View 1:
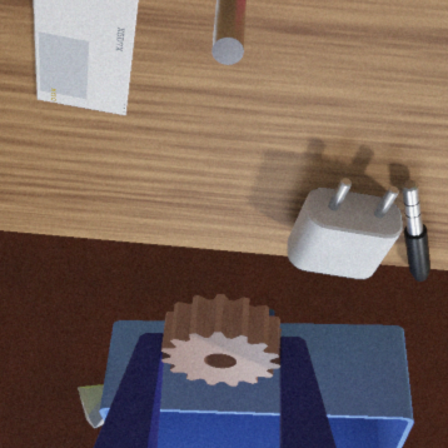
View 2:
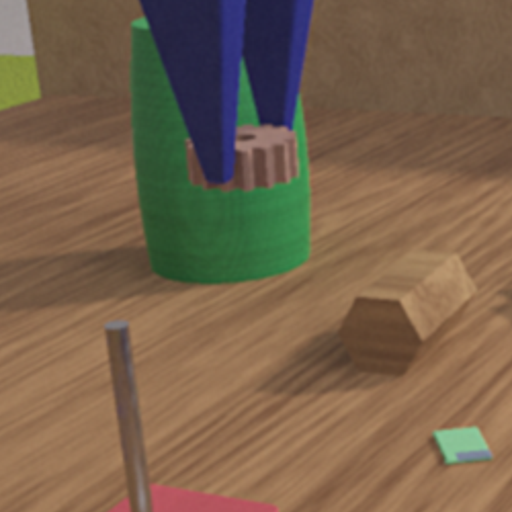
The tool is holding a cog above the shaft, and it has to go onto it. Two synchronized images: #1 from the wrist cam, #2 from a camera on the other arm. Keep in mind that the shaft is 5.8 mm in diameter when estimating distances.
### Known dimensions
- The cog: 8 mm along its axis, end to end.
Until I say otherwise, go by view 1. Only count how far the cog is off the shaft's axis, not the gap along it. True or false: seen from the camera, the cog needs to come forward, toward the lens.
True
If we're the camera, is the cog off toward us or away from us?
away from us
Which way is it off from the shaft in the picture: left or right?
Right
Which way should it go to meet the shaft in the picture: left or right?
Left
